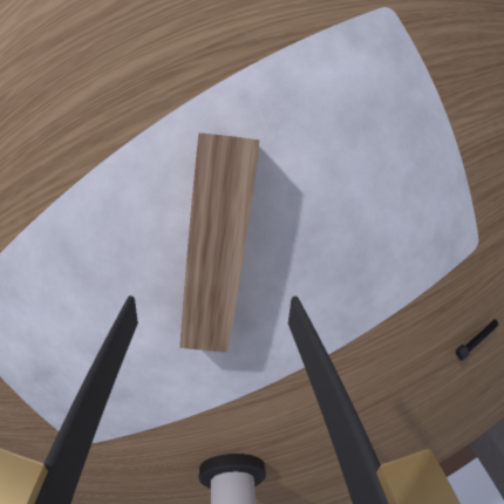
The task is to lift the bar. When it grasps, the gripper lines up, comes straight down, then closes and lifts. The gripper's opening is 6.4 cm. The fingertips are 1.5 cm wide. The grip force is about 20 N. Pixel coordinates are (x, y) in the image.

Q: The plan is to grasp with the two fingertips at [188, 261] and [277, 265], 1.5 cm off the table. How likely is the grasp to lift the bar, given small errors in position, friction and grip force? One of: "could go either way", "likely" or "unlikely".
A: could go either way
